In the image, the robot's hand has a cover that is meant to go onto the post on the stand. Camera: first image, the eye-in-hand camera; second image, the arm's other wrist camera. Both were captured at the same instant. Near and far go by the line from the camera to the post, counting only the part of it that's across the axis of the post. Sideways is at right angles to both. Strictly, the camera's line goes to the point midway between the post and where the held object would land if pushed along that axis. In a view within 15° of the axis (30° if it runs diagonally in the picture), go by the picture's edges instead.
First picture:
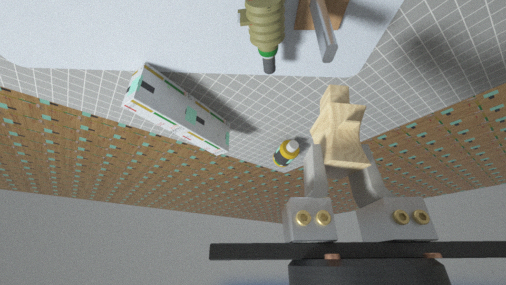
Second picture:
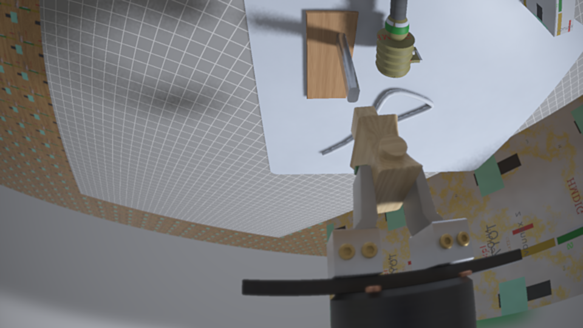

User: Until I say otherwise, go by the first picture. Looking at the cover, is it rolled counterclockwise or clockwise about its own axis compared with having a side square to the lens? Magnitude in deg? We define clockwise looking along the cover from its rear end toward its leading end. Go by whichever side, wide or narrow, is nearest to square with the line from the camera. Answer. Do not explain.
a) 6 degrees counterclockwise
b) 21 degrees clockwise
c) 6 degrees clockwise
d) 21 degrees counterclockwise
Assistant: b
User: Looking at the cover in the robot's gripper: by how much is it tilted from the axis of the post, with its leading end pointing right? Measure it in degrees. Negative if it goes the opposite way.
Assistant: 10
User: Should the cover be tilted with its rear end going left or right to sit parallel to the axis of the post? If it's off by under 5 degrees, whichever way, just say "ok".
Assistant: right
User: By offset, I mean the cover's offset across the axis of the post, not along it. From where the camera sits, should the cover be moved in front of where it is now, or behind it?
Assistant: in front
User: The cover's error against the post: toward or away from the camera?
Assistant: Away
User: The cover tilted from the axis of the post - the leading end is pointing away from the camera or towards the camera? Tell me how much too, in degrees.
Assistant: towards, 5 degrees
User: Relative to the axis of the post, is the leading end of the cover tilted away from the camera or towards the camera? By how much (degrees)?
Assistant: towards, 5 degrees
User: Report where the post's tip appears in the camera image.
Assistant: (329, 54)
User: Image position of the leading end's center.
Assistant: (333, 93)
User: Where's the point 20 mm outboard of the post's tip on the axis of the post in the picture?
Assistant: (336, 77)
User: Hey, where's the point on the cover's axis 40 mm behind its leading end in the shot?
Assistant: (335, 158)
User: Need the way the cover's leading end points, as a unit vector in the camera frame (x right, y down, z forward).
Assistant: [0.10, -0.94, 0.33]
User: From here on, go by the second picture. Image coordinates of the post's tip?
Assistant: (353, 95)
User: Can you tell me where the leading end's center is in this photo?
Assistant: (362, 118)
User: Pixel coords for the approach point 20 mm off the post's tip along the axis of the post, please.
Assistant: (358, 120)
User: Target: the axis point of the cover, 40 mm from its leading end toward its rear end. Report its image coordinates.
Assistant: (386, 180)
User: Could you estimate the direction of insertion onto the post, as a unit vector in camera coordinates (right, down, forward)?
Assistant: [-0.01, -0.88, 0.47]
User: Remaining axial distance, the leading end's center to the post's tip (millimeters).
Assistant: 24.8 mm
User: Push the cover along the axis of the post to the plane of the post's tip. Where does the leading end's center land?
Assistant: (354, 86)
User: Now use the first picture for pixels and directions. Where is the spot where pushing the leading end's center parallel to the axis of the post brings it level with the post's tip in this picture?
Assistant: (326, 64)
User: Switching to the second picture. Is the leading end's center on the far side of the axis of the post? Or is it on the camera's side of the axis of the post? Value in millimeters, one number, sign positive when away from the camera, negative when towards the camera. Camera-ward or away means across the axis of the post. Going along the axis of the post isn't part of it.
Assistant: -7.6
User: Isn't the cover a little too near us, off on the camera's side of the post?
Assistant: Yes
